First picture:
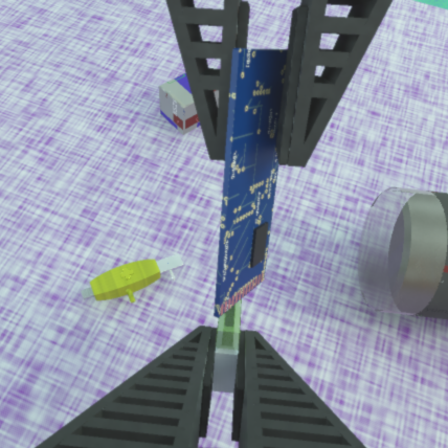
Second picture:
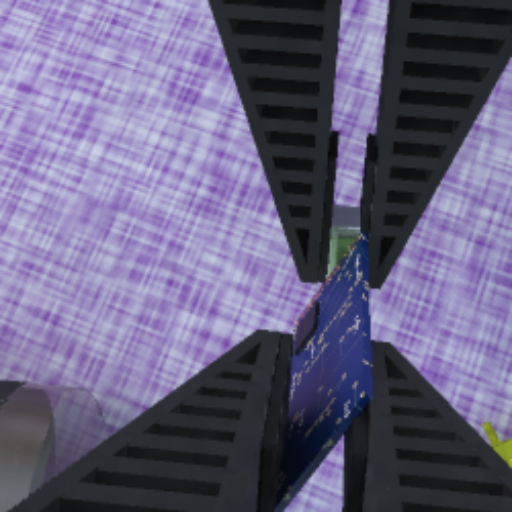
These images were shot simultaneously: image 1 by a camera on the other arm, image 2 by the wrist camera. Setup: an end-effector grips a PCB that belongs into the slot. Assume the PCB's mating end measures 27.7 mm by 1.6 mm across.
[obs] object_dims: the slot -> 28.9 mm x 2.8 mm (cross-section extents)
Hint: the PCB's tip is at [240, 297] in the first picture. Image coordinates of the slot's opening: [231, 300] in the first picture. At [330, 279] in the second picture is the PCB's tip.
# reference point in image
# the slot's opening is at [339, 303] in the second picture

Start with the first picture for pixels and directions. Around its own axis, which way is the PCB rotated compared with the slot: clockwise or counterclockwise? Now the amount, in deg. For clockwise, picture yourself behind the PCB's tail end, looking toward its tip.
Clockwise, 29.1°
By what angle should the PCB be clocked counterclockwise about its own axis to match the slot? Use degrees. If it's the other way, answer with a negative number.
29.1
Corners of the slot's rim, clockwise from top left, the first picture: [229, 279], [236, 279], [233, 326], [224, 326]
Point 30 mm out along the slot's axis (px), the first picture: [238, 217]
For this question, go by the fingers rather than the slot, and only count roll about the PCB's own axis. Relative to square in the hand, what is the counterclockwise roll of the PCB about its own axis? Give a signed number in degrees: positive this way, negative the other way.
-29.1
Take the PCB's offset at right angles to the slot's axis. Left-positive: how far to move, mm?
2.9 mm
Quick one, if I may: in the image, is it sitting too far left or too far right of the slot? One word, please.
right
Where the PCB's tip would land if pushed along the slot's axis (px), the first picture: [238, 317]
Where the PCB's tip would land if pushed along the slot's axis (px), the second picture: [331, 267]
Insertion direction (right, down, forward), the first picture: [-0.06, 0.89, 0.45]
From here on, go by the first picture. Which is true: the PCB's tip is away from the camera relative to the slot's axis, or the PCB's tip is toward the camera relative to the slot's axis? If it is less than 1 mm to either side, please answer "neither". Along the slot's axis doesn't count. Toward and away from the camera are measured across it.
Toward
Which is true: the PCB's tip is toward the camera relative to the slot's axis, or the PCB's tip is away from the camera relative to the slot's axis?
Toward
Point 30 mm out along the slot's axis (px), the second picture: [336, 365]
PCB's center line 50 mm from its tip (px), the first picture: [257, 132]
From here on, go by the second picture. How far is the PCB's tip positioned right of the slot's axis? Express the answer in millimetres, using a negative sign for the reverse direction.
-2.6
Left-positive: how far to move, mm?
-2.6 mm
